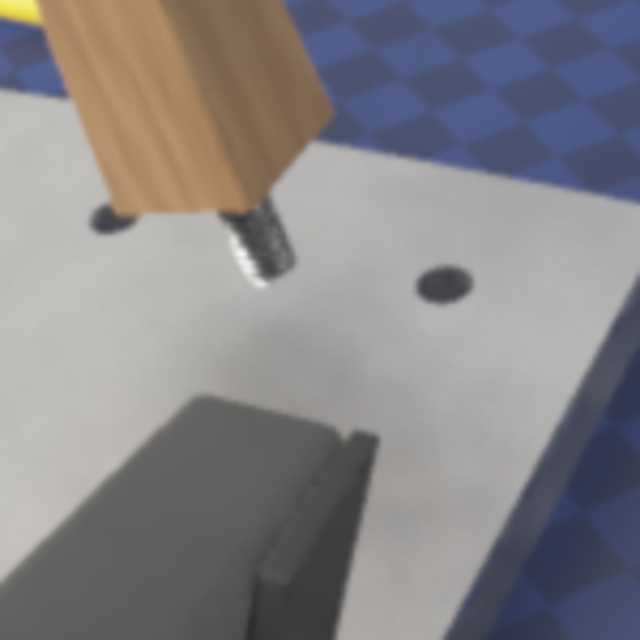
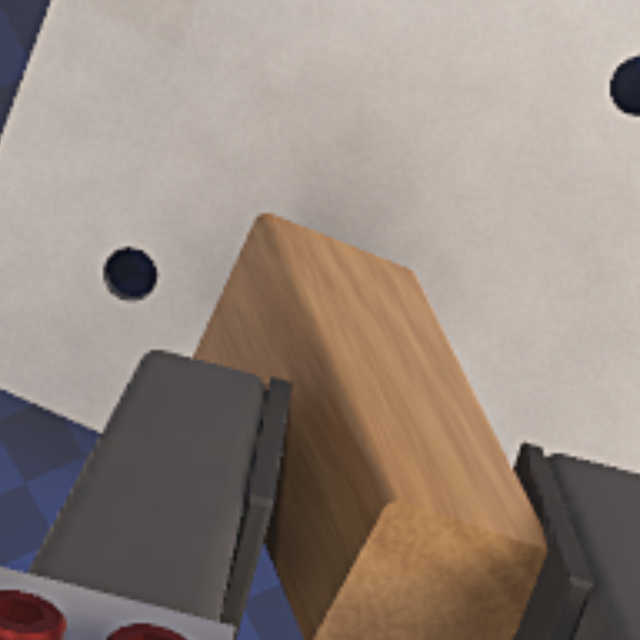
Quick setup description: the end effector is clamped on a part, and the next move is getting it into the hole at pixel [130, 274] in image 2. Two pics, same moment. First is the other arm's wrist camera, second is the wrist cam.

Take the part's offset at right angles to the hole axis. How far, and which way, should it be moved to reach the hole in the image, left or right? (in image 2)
24 mm left
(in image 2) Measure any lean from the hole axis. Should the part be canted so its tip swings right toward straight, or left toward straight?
Right
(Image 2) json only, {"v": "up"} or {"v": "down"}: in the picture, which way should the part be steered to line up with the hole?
{"v": "down"}
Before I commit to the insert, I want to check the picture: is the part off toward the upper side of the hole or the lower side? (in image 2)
It's off toward the upper side in the picture.
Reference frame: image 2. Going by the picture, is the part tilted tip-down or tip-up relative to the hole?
tip-up
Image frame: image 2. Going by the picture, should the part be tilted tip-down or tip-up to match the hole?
tip-down
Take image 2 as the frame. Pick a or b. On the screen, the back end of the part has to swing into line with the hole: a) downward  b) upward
b
